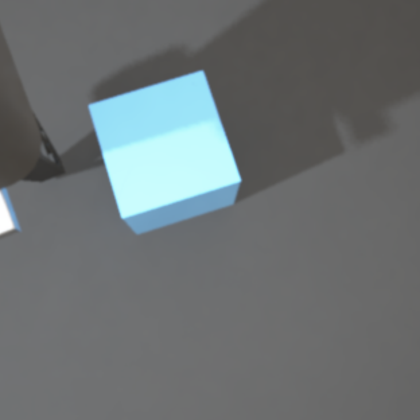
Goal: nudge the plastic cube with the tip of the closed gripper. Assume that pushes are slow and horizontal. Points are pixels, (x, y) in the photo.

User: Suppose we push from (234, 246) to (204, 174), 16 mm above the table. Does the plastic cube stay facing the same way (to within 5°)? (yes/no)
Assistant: no
